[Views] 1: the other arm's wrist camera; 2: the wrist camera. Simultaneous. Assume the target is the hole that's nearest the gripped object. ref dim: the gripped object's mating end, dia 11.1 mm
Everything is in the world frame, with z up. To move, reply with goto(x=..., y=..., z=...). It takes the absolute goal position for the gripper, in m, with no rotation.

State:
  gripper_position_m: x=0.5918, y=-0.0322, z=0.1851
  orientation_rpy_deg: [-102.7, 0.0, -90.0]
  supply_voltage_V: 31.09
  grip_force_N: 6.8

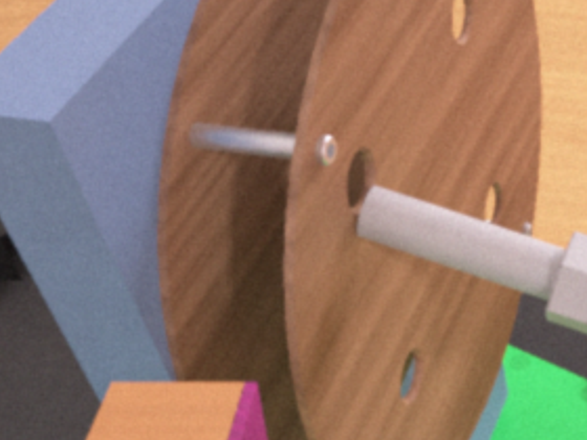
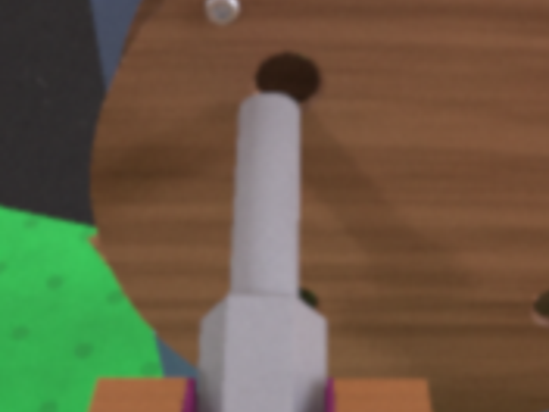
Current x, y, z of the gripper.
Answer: x=0.5918, y=-0.0322, z=0.1851
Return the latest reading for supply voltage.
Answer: 31.09 V
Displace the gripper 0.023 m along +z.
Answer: goto(x=0.5918, y=-0.0322, z=0.2081)
